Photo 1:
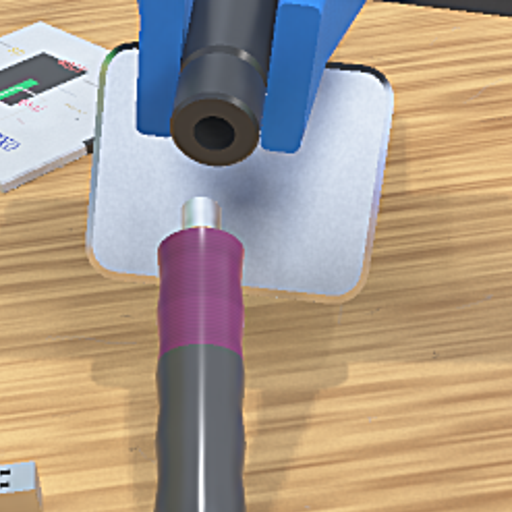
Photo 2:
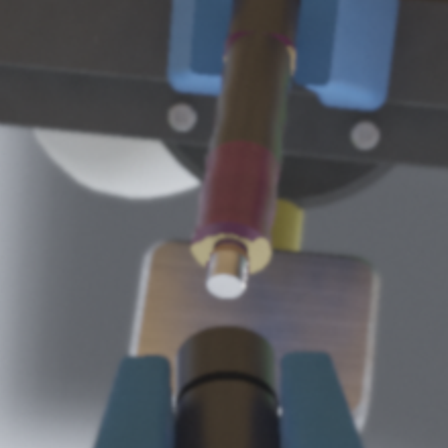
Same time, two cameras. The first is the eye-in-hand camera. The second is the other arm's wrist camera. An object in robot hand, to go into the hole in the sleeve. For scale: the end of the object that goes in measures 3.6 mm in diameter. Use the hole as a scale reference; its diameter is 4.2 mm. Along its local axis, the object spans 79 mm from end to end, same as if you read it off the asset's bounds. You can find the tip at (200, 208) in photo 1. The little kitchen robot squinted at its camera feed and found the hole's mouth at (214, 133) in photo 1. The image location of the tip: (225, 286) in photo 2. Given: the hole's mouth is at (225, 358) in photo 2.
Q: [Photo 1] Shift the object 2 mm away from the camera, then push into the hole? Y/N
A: No. Swing the object's rear end 8 degrees left and 8 degrees toward the camera, pivoting on its tip. Then make that move, and guide it straight in.
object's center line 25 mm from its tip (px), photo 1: (200, 457)
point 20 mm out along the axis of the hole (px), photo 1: (187, 290)
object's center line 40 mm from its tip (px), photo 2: (265, 21)
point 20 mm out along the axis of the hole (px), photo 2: (222, 218)
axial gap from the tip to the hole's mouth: 12 mm
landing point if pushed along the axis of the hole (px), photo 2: (227, 375)
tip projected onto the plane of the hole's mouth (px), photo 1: (216, 115)

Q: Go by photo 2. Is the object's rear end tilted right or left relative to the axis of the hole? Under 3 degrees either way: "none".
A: right

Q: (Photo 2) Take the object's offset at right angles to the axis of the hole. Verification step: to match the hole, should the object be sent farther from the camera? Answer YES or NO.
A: NO

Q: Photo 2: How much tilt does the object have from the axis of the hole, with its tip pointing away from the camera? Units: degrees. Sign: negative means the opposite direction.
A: 9

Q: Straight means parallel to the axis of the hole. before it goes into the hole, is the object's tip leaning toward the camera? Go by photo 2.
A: no
